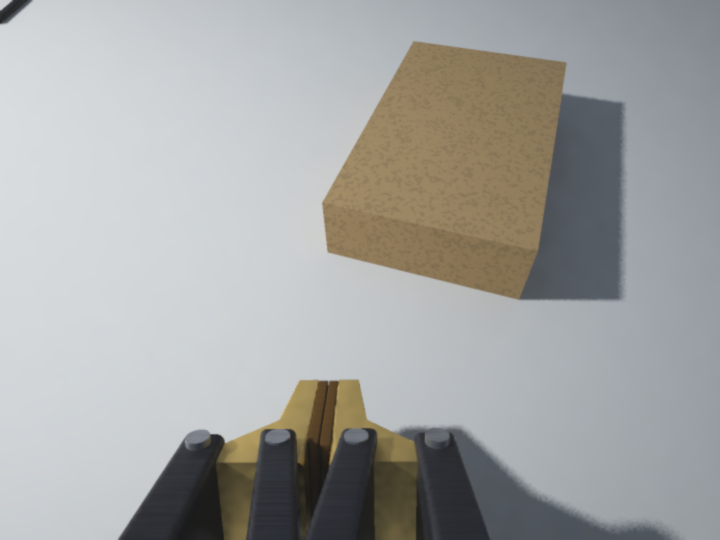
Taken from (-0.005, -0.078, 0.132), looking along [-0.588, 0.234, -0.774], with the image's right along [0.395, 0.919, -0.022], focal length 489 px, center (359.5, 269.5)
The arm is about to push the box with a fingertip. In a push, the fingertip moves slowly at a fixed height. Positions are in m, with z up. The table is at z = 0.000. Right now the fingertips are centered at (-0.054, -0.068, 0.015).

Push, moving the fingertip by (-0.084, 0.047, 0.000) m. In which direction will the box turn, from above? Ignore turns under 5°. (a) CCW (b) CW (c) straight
b

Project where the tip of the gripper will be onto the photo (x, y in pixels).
(365, 167)

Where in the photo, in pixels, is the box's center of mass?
(457, 149)

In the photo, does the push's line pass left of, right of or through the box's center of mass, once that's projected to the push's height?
Left of it

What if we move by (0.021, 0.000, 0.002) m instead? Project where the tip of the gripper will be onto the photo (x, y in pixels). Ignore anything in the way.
(363, 494)

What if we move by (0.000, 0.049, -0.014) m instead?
(489, 368)

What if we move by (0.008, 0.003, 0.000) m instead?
(354, 440)

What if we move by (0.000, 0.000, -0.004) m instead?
(331, 421)

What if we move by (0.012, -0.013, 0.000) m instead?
(294, 483)
